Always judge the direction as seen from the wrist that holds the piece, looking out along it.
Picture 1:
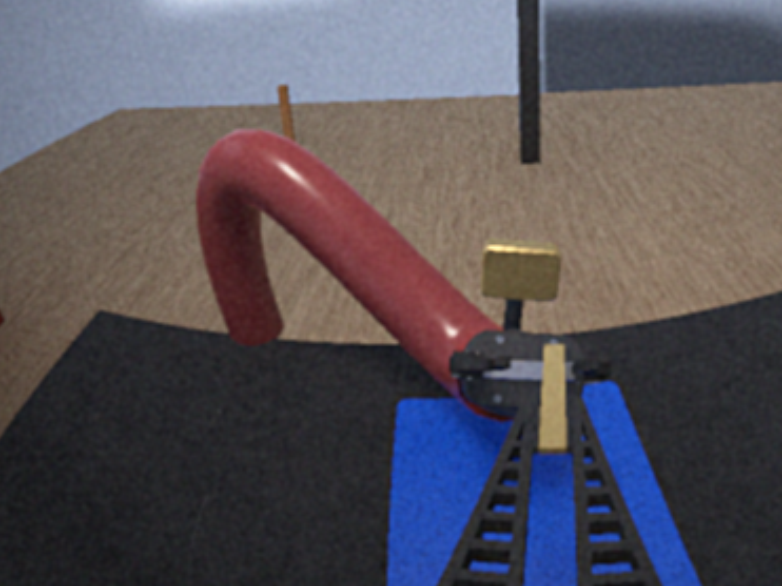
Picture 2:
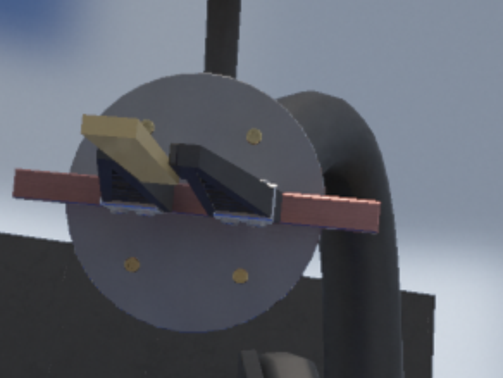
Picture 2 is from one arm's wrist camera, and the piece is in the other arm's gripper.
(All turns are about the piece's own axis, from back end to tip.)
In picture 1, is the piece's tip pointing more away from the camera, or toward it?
away
